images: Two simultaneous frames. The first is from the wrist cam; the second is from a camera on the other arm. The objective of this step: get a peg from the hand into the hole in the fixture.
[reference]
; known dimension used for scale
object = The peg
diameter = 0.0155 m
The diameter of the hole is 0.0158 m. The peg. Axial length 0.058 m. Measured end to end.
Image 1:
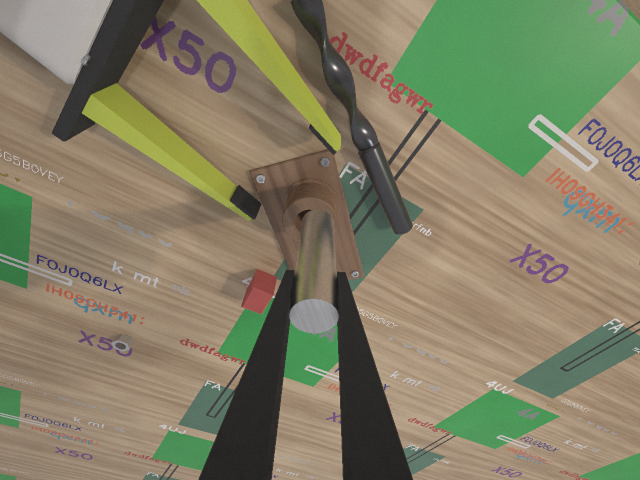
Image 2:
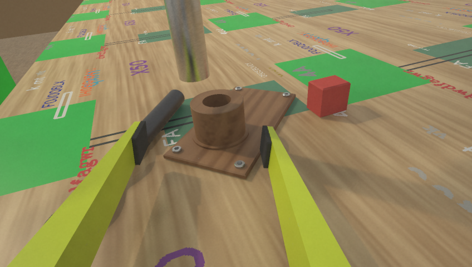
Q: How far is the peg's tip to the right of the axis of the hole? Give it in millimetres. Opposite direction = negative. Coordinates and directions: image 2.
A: -9.6
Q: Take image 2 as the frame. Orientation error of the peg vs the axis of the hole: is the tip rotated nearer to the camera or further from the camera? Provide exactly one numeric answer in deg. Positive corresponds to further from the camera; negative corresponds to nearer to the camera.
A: 0
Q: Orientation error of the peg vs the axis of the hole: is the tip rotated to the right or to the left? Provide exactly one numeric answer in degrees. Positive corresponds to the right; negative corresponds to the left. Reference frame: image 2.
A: 0
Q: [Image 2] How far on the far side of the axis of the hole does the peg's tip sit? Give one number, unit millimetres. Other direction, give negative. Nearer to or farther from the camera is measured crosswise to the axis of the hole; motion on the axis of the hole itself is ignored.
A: -2.2
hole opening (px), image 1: [309, 222]
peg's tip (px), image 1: [317, 223]
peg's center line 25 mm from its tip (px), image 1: [316, 254]
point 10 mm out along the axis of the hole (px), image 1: [308, 232]
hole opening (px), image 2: [216, 100]
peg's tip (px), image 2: [194, 76]
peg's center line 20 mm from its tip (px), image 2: [187, 35]
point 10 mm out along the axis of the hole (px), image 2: [214, 83]
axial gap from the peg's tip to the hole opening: 16.1 mm
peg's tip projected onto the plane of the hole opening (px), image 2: [199, 104]
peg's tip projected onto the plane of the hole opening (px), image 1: [318, 208]
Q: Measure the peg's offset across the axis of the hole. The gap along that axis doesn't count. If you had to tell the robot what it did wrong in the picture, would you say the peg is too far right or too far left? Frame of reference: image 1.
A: I'd say it's too far right.
